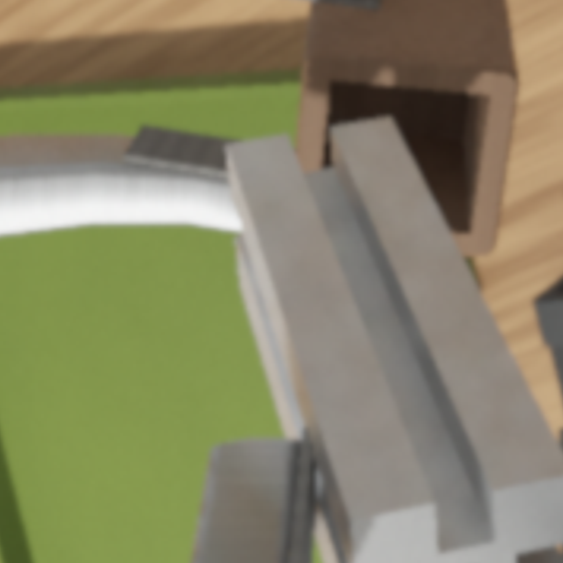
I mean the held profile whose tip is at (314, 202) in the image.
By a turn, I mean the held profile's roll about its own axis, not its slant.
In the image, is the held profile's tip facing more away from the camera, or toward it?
Away

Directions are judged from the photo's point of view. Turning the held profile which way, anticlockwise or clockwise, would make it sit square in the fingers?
Clockwise

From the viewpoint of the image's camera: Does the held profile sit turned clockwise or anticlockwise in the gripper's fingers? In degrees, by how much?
Anticlockwise, 2°
